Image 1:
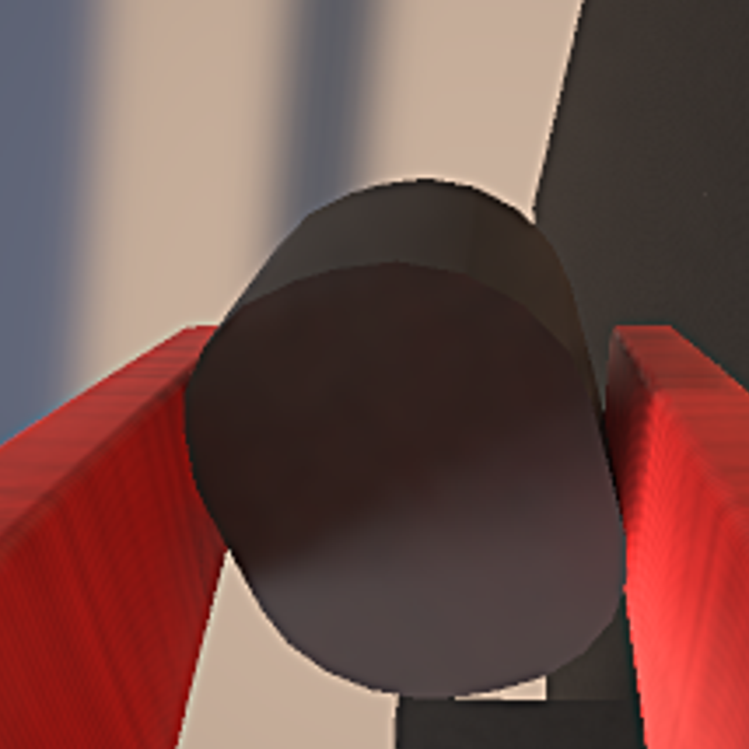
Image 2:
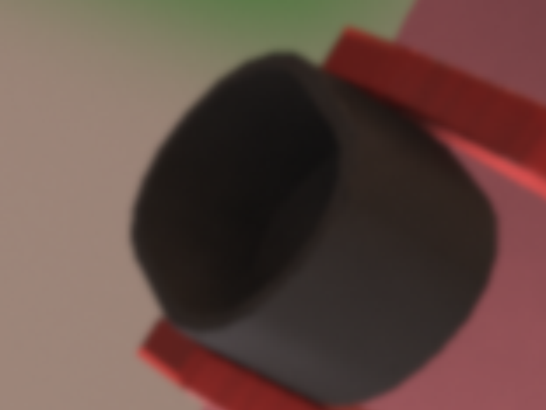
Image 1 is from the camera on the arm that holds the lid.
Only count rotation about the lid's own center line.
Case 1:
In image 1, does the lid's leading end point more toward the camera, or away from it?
away

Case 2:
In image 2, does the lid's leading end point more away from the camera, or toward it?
toward

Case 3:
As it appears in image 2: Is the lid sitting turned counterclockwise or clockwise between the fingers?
clockwise

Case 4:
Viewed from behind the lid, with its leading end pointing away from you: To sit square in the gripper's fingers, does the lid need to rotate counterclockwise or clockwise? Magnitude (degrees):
16.3° clockwise

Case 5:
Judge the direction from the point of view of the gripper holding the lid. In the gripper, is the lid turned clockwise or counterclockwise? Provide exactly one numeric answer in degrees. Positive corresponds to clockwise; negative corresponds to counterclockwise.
-16.3
